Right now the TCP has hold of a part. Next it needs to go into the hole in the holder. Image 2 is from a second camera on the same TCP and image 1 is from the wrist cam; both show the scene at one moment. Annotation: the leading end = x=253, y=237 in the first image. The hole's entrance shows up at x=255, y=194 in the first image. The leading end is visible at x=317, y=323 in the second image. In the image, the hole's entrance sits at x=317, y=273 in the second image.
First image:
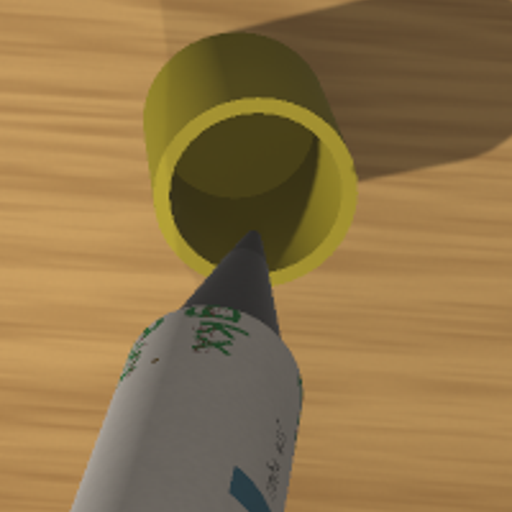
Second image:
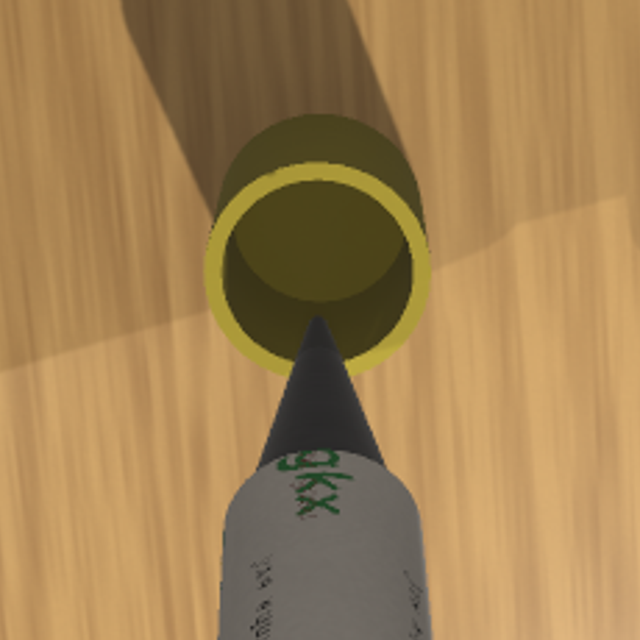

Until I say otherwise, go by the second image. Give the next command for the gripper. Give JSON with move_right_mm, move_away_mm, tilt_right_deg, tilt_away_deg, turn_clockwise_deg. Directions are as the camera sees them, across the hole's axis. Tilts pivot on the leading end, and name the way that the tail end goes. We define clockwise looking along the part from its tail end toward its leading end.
{"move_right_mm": -0.3, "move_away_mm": -1.7, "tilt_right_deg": -2, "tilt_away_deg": -11, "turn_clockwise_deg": 0}
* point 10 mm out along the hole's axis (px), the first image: x=263, y=224
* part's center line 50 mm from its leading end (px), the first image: x=200, y=433
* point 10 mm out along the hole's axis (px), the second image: x=316, y=298
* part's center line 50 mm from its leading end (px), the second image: x=324, y=597
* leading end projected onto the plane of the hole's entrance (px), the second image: x=319, y=287
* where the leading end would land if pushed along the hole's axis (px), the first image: x=242, y=194
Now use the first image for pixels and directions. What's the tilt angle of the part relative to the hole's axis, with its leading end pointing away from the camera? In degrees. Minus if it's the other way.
4
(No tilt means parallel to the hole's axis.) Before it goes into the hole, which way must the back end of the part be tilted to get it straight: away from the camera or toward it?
The back end must be tilted 4° away from the camera.
